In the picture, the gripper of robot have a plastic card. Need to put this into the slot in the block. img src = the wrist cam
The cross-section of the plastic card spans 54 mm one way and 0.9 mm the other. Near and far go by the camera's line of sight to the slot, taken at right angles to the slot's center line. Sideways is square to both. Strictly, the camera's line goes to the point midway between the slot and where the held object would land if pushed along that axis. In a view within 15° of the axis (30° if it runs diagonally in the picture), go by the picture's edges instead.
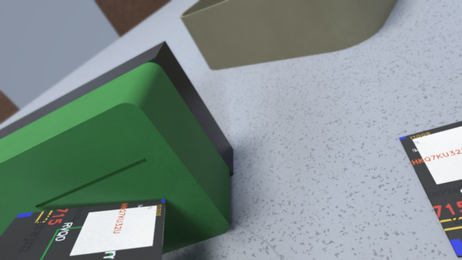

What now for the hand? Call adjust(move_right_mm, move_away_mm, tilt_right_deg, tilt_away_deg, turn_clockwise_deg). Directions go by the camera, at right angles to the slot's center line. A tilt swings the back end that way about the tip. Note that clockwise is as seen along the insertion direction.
adjust(-5.9, -5.1, -1, 16, -27)
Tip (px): [94, 206]
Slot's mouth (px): [88, 184]
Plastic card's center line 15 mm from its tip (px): [83, 231]
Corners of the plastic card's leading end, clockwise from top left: [22, 213], [161, 199], [162, 201], [23, 215]
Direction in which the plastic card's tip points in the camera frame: [-0.16, -0.34, 0.93]
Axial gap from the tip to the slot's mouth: 4 mm
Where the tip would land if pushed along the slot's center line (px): [98, 198]
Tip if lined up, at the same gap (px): [83, 193]
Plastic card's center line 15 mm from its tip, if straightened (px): [78, 239]
